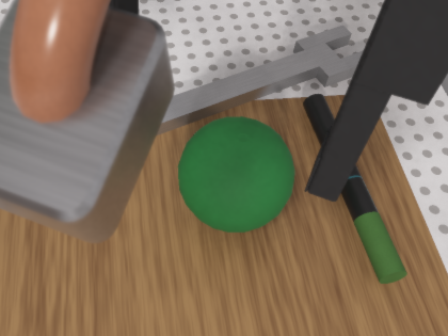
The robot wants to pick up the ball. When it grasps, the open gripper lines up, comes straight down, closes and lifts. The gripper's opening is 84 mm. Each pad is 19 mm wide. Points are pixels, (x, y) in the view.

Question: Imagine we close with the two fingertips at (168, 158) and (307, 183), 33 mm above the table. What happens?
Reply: It's held firmly, and lifts cleanly.
